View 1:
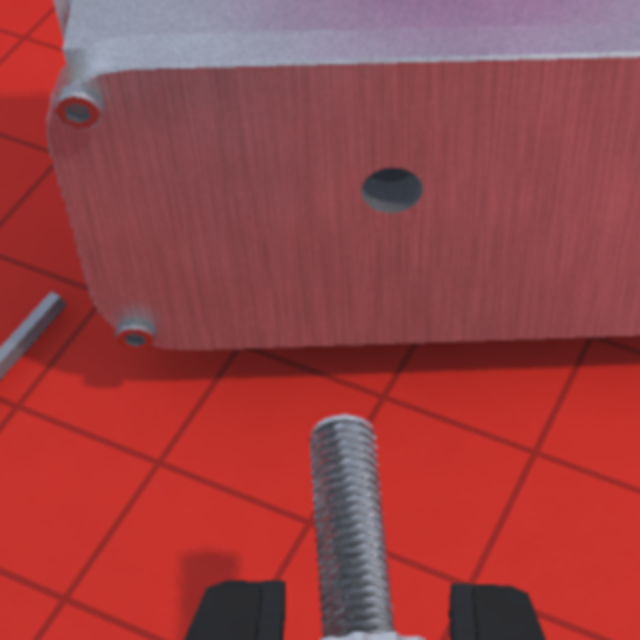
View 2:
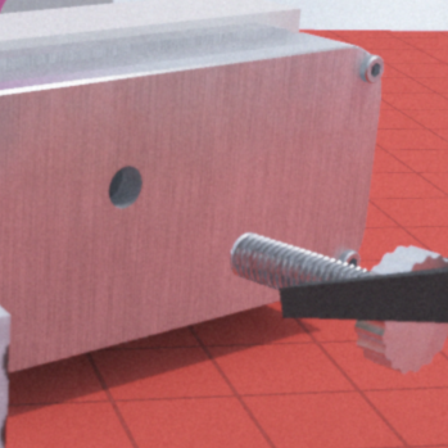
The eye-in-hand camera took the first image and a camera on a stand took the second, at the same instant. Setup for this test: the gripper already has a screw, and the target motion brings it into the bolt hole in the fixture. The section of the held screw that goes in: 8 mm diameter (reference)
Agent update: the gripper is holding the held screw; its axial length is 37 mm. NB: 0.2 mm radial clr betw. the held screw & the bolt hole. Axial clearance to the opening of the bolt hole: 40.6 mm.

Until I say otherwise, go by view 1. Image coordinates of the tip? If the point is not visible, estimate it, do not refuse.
(342, 434)
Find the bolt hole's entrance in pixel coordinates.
(392, 190)
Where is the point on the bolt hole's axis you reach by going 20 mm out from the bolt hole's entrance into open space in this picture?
(398, 300)
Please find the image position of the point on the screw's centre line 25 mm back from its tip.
(357, 620)
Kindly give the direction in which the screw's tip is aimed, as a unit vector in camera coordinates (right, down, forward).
[-0.10, -0.78, 0.62]
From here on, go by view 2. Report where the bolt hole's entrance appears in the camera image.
(125, 187)
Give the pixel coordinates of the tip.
(244, 254)
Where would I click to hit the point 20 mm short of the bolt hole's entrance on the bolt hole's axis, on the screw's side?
(195, 214)
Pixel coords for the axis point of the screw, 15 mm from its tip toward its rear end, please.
(311, 277)
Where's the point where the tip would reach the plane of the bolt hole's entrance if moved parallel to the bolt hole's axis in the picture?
(95, 193)
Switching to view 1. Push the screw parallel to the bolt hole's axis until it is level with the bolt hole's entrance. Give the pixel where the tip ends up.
(337, 192)
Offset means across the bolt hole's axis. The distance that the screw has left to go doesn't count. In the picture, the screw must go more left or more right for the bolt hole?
More right
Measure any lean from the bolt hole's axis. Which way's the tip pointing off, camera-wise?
Away from the camera.
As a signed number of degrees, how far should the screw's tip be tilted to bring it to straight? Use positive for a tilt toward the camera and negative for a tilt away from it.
+2°
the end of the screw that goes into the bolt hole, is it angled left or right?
left
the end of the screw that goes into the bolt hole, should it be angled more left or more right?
right
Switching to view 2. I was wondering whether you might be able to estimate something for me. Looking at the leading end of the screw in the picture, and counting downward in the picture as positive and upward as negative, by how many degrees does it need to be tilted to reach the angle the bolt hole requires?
-3°
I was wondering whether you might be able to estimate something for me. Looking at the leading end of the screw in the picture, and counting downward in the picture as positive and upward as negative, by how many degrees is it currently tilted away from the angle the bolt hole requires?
+3°
